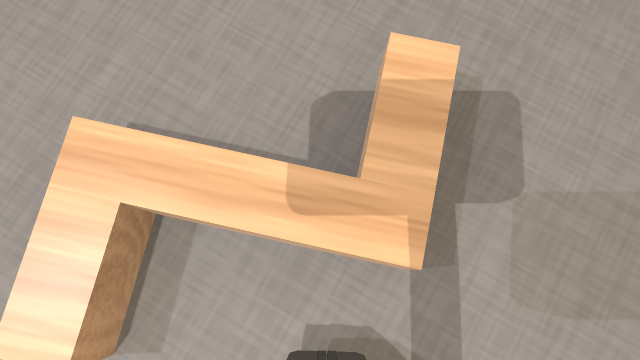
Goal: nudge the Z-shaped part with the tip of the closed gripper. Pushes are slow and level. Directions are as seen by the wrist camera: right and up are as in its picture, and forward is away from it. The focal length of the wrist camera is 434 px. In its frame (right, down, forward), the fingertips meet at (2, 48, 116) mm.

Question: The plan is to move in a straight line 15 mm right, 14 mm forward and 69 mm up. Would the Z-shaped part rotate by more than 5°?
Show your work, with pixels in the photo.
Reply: The push goes from (326, 358) to (377, 108).
In the photo, it goes mostly up.
The center of mass is at (248, 197).
The push's line passes right of the center of mass.
Pushing up, right of the center of mass, turns it counterclockwise.
Answer: Yes.
